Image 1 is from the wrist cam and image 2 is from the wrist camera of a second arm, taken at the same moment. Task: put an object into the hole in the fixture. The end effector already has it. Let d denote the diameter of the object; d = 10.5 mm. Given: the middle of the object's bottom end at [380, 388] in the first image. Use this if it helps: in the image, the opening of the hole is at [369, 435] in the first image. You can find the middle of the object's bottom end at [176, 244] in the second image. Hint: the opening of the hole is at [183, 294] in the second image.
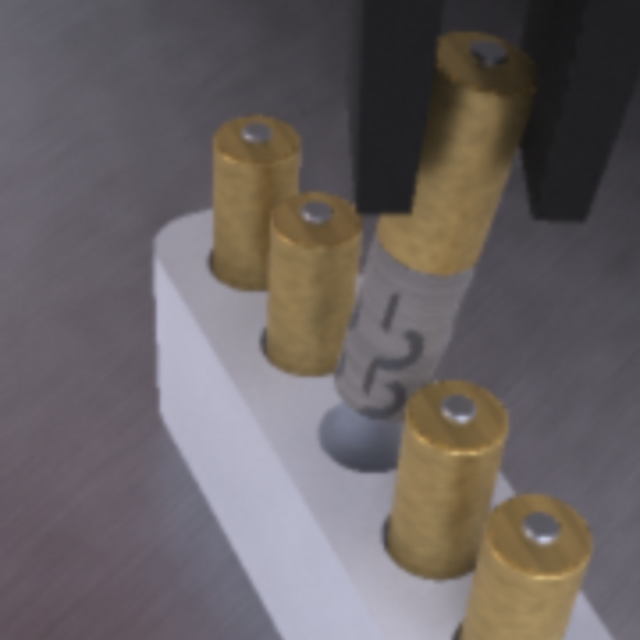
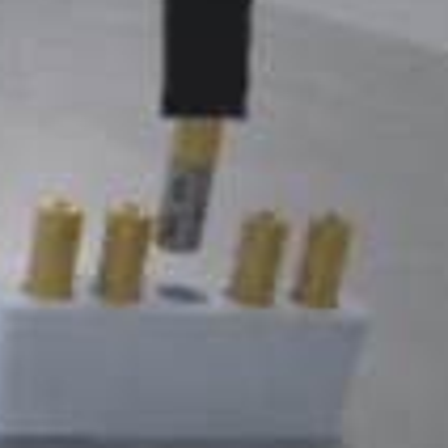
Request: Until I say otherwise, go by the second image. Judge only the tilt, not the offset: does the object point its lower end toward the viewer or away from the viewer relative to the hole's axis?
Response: Away
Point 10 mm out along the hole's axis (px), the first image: [376, 375]
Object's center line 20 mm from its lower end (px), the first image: [423, 254]
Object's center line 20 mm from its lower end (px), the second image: [192, 164]
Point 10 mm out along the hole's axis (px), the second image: [192, 254]
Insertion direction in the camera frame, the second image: [-0.13, 0.91, 0.40]
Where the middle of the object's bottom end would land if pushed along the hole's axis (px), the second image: [167, 291]
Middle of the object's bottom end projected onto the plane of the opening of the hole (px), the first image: [371, 459]

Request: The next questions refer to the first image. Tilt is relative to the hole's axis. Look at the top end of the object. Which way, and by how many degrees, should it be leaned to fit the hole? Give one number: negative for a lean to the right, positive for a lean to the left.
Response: +8°

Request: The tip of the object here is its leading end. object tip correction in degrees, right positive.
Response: 8

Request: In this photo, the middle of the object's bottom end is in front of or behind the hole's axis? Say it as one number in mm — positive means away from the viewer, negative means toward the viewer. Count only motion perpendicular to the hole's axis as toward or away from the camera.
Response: -3.8

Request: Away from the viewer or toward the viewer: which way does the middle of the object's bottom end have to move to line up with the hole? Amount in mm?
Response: Away, 3.8 mm
